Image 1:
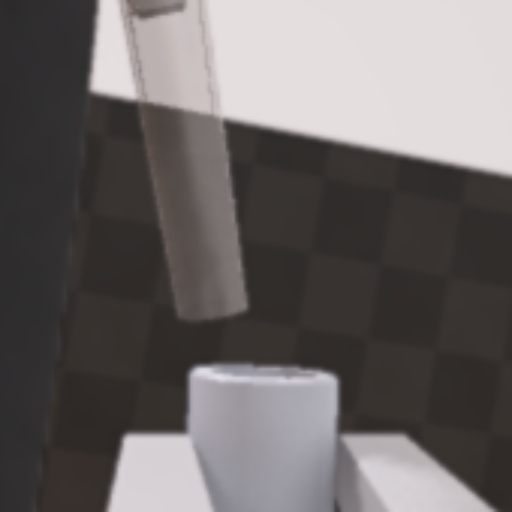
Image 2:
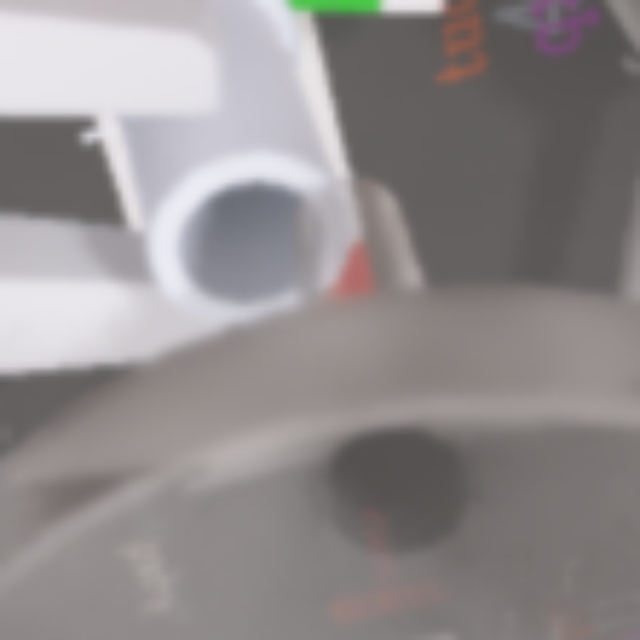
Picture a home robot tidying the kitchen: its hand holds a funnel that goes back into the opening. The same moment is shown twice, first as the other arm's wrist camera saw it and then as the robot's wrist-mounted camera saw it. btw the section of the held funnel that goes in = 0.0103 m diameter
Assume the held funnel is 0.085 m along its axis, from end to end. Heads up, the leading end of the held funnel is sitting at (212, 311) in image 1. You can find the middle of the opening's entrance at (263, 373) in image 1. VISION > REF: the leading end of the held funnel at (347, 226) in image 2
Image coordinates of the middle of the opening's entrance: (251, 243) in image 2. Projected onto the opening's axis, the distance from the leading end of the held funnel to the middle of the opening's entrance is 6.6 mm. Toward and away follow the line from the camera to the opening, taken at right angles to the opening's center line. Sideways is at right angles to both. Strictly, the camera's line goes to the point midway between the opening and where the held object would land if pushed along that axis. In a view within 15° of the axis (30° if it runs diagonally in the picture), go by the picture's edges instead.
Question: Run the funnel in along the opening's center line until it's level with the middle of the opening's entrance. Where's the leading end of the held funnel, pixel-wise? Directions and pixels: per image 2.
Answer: (331, 182)
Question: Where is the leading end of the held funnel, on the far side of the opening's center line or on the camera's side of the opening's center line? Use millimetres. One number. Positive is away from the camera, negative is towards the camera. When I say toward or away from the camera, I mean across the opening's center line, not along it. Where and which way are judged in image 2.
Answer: -3.3
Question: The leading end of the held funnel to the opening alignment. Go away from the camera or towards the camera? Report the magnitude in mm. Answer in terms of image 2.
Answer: 3.3 mm away
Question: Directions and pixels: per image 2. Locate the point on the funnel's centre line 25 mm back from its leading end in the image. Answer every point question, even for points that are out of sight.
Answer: (372, 367)
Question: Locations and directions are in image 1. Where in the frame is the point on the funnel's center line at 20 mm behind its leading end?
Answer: (186, 147)
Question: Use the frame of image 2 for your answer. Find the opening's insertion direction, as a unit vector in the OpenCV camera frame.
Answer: [-0.02, -0.51, 0.86]
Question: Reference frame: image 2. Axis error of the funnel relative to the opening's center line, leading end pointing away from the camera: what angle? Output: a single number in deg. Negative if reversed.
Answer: 13
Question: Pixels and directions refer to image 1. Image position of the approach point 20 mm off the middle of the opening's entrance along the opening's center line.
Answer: (268, 198)
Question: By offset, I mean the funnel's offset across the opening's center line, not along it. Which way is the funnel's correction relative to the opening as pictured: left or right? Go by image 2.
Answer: Left
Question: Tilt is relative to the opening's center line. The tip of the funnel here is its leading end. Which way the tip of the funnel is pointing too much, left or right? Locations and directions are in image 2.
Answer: It points too much to the right.
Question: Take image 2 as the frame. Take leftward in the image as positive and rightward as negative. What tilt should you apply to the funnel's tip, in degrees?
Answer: 4°
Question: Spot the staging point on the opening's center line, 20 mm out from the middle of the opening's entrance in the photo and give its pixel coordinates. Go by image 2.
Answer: (295, 394)
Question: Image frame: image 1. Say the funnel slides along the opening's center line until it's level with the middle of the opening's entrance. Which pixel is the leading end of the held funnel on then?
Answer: (210, 366)
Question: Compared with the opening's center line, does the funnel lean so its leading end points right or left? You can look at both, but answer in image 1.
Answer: Right
